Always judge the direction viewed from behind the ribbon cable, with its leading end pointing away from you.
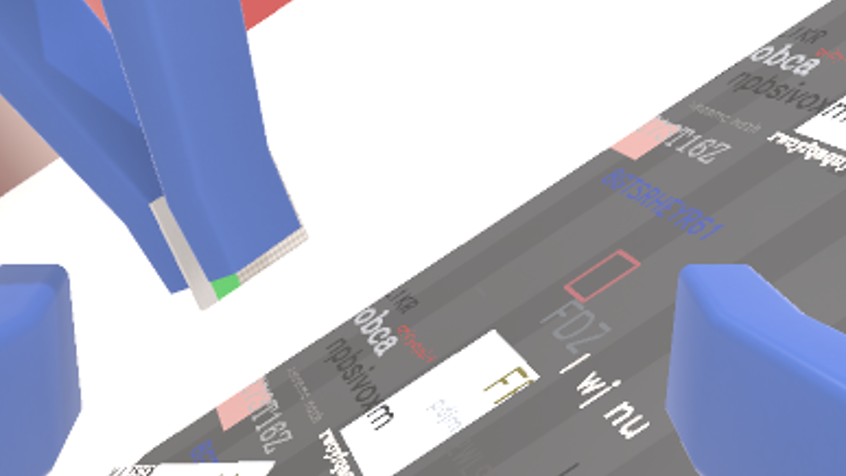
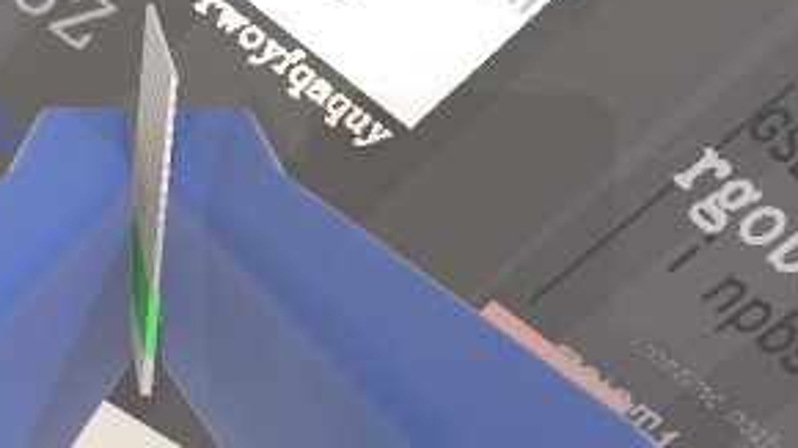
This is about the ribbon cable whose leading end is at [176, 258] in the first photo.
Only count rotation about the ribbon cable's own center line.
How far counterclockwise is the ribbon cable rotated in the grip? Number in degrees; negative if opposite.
5
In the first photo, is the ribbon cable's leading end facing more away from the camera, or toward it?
toward
